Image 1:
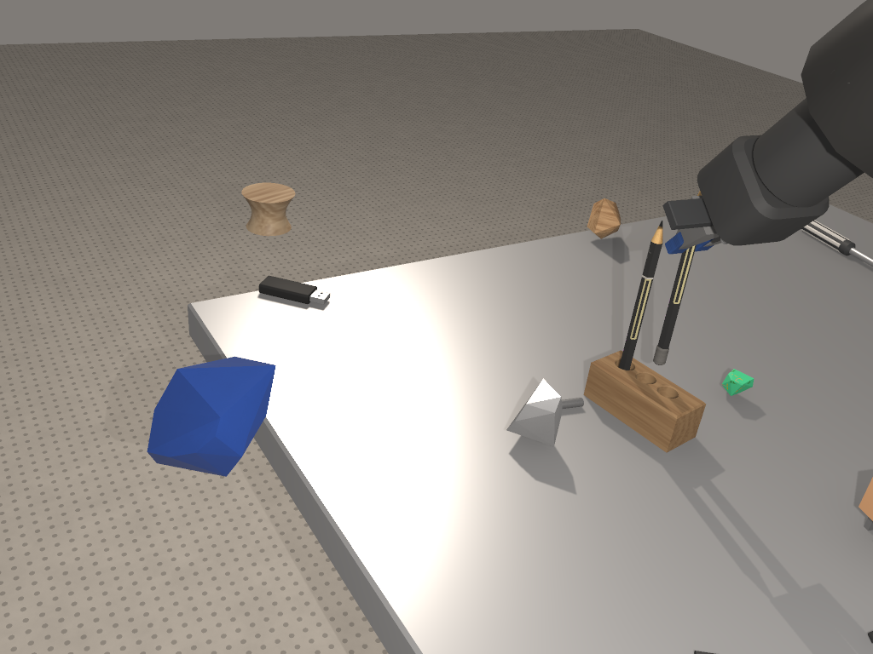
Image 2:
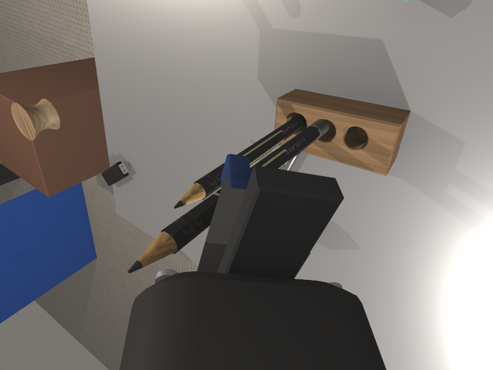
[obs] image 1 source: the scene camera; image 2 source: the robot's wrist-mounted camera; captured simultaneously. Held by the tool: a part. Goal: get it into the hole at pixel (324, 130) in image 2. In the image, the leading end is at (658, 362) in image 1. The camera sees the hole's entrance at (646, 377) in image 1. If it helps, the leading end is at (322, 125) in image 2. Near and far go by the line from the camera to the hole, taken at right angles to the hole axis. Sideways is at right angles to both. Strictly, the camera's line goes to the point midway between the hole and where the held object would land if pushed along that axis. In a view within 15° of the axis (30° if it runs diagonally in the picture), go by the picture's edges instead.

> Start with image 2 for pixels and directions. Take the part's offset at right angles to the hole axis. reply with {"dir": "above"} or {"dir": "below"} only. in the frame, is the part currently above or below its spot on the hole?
{"dir": "above"}

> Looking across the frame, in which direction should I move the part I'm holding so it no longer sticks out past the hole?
To the left.

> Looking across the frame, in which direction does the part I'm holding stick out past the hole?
To the right.

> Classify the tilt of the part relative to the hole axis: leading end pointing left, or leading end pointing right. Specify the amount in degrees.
Right, 1 degree

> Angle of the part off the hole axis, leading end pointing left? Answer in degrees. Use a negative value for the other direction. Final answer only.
-1

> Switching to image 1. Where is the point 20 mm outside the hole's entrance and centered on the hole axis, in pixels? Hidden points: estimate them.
(653, 352)

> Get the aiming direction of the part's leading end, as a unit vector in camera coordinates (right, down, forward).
[-0.09, 0.87, 0.49]

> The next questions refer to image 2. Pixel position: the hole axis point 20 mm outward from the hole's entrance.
(310, 142)

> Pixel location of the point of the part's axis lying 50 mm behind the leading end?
(277, 159)

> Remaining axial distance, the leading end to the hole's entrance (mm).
10.4 mm

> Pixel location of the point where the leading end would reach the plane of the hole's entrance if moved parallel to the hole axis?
(329, 120)

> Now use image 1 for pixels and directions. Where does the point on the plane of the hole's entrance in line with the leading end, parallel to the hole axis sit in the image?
(655, 376)
